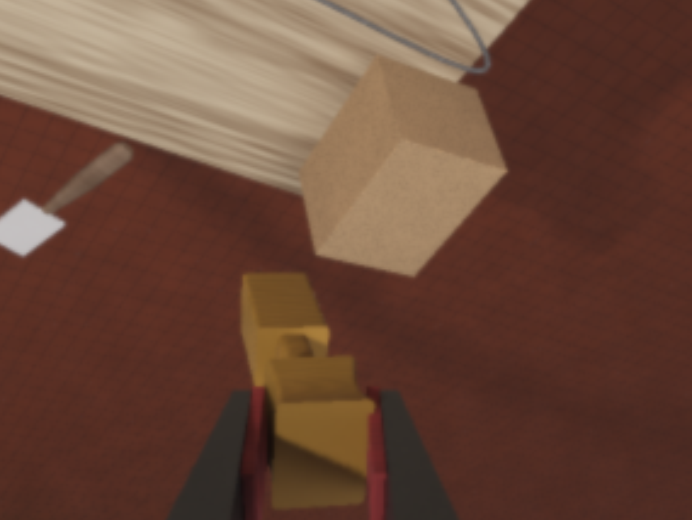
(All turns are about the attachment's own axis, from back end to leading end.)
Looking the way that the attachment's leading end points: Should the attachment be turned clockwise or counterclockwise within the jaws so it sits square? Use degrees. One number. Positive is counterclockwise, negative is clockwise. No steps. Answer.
+4
